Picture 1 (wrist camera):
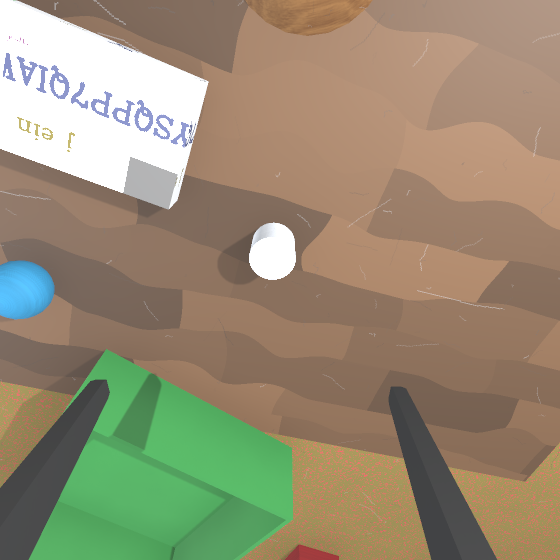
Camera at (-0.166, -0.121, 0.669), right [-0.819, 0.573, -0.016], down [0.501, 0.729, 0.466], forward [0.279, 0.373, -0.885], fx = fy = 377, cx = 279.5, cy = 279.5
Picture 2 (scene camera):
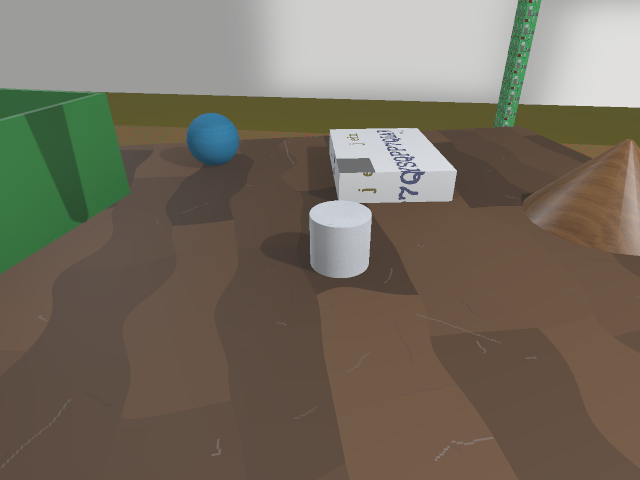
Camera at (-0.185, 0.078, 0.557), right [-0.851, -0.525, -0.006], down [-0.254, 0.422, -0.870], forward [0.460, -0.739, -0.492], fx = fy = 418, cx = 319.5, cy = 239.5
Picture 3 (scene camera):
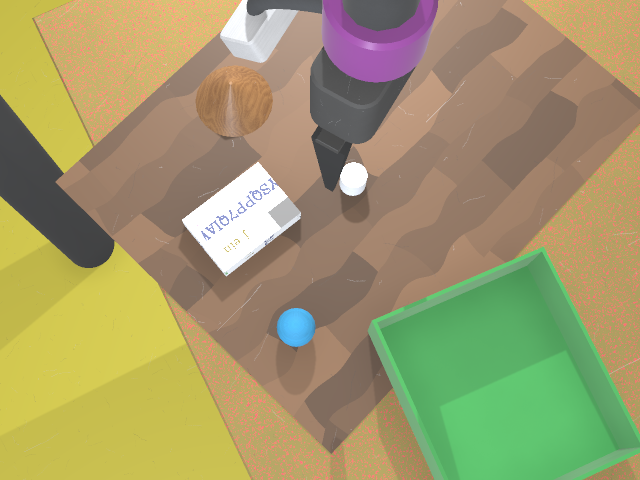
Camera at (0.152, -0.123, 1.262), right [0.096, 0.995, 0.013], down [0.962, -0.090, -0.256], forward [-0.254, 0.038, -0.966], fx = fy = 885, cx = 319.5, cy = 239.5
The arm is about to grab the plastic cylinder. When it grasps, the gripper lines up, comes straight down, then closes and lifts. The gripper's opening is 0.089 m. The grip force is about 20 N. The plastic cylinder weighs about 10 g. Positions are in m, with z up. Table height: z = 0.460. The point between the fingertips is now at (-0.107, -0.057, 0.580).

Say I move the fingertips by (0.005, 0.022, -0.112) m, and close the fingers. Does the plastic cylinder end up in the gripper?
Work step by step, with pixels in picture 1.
Open fingertips: (207, 279) and (354, 282)
Their height above the table: 0.007 m
Way in: clear.
Between the pads: nothing. They close 0.006 m to the side of it.
Answer: No
